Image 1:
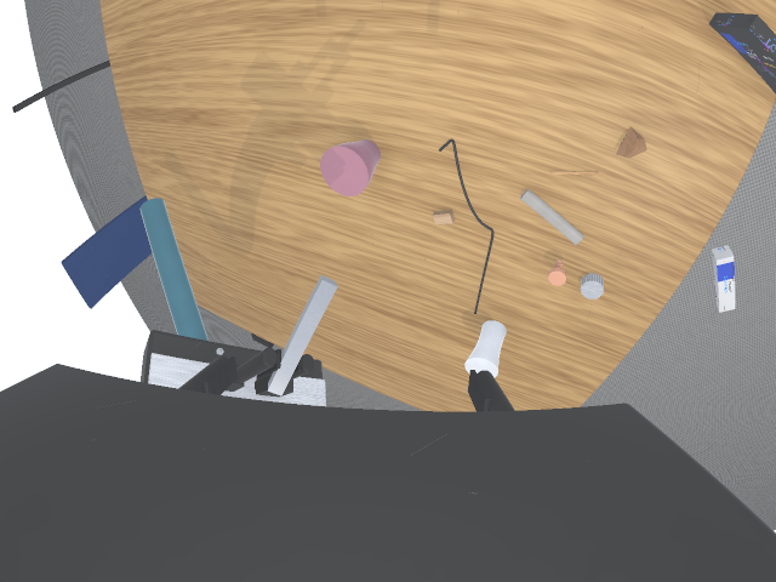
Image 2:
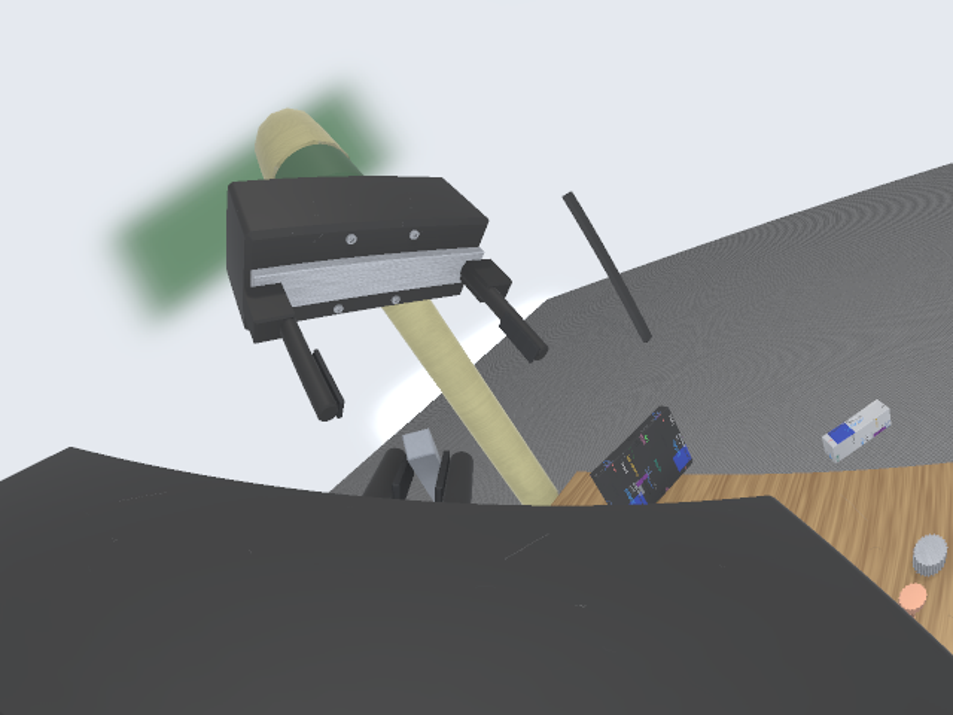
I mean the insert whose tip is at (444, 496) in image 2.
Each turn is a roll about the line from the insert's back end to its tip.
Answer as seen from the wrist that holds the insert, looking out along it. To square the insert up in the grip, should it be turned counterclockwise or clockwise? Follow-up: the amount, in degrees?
clockwise, 18.0°
